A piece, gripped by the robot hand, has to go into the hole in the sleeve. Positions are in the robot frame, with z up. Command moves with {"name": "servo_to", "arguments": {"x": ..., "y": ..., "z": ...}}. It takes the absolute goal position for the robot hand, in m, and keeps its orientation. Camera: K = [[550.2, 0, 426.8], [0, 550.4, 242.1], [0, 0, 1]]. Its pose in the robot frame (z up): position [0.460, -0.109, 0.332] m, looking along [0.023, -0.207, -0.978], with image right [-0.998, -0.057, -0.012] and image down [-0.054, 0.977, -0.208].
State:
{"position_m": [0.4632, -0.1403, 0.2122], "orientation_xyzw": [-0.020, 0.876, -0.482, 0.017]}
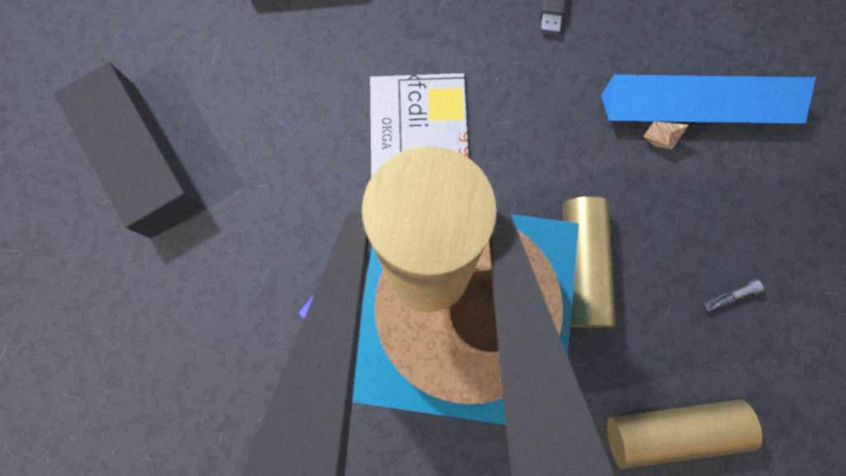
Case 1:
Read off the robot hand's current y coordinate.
-0.1403
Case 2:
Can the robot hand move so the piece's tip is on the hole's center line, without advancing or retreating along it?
{"name": "servo_to", "arguments": {"x": 0.4422, "y": -0.1291, "z": 0.2122}}
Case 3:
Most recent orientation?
[-0.020, 0.876, -0.482, 0.017]
